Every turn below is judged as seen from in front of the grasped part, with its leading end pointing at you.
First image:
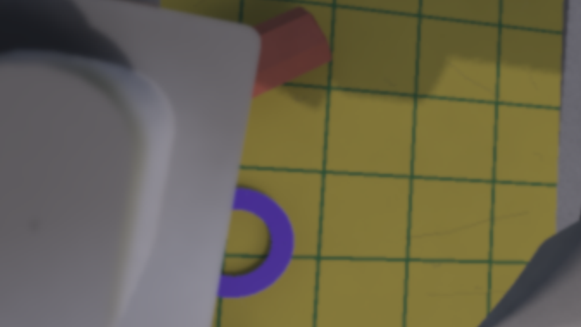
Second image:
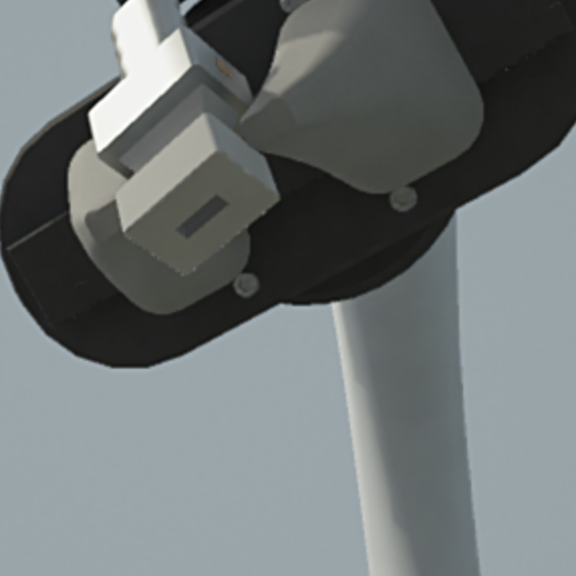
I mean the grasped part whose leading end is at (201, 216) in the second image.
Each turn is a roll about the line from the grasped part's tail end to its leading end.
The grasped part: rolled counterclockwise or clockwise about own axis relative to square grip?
Counterclockwise

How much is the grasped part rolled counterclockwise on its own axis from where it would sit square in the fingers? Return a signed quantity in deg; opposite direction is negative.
9

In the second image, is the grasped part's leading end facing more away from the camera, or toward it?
Toward
